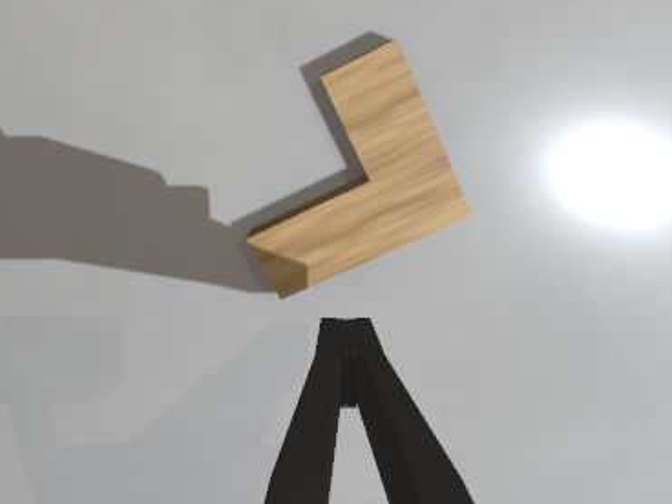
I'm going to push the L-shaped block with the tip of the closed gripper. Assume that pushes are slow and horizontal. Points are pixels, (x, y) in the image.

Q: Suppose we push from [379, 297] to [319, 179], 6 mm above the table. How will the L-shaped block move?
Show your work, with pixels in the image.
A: In the image, it goes mostly up.
The center of mass is at [364, 186].
The push's line passes left of the center of mass.
Pushing up, left of the center of mass, turns it clockwise.
Answer: It slides, and turns clockwise by about 40° (seen from above).
